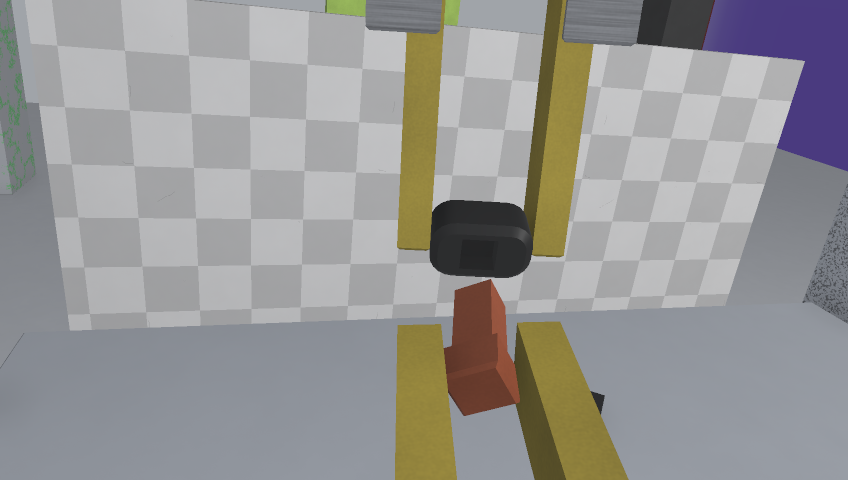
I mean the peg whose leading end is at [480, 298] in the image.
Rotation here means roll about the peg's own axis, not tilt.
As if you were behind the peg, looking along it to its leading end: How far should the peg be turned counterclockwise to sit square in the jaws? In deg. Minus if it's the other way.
-26
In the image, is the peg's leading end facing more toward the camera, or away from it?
away
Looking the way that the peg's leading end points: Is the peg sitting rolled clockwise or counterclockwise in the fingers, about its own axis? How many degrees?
counterclockwise, 26°
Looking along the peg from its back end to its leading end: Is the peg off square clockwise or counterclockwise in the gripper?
counterclockwise
